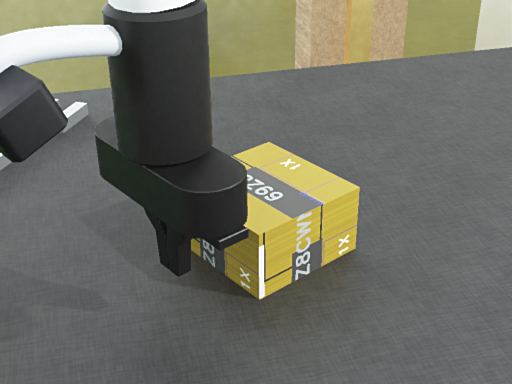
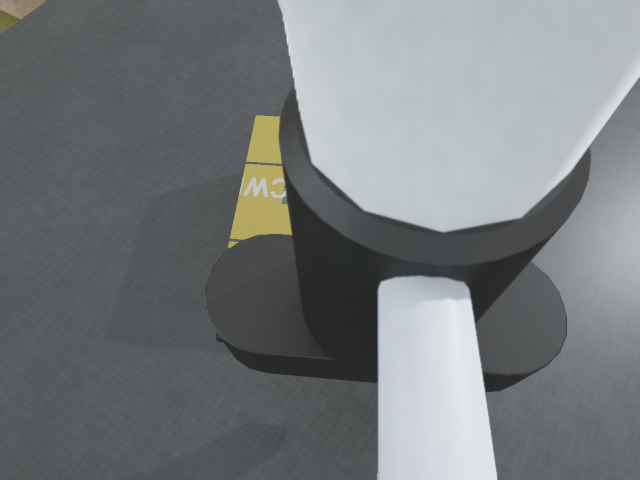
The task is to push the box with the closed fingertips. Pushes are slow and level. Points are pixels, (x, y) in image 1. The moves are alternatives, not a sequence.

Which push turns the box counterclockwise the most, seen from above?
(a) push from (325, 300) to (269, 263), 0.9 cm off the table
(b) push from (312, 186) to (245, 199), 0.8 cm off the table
(b)
